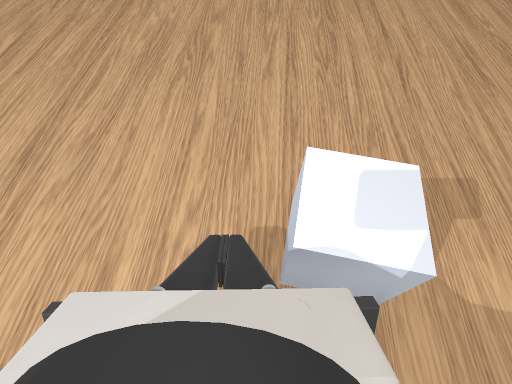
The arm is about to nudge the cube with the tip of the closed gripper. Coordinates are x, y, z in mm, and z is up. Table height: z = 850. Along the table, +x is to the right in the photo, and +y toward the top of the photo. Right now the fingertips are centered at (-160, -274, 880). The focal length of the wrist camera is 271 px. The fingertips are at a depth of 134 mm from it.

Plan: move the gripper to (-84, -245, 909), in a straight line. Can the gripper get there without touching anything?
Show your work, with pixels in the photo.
Path of the gripper's tip: (225, 245) to (388, 167)
Height above the table: 30 mm to 59 mm
After 15 mm, a finger hits the cube at (293, 247).
Answer: No
